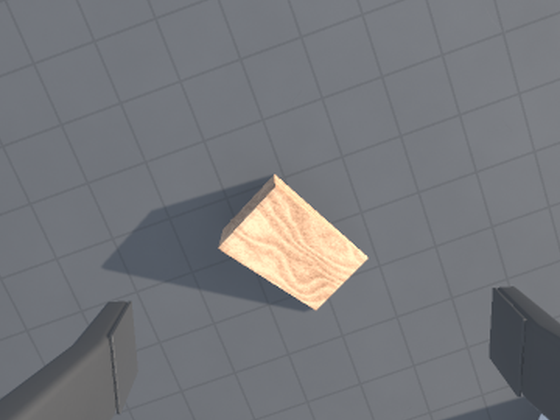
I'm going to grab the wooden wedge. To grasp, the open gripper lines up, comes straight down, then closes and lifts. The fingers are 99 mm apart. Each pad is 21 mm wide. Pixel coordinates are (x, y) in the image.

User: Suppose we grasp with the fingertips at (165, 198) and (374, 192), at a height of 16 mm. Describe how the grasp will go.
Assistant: It slips out as the fingers close.
